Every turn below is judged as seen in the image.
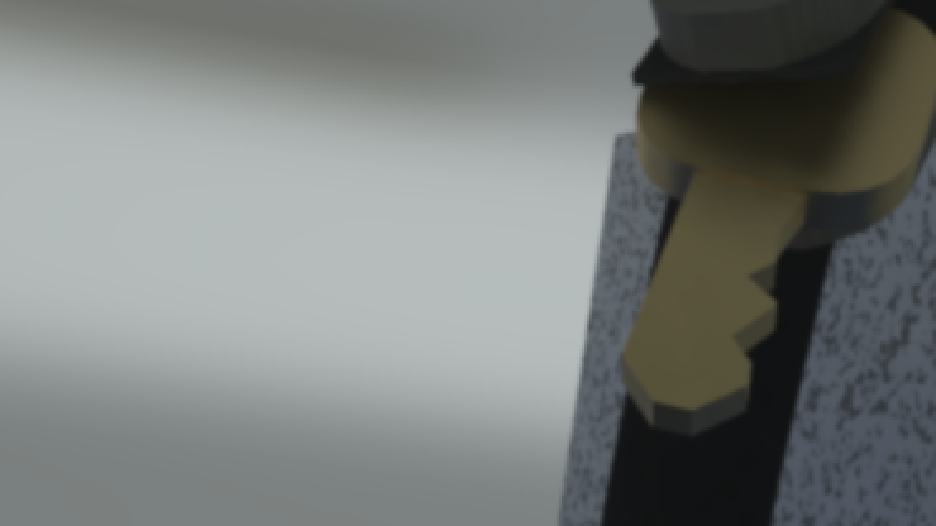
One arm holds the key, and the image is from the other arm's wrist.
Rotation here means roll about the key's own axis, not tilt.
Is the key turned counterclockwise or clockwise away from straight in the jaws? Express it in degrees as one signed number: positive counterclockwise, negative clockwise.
-18
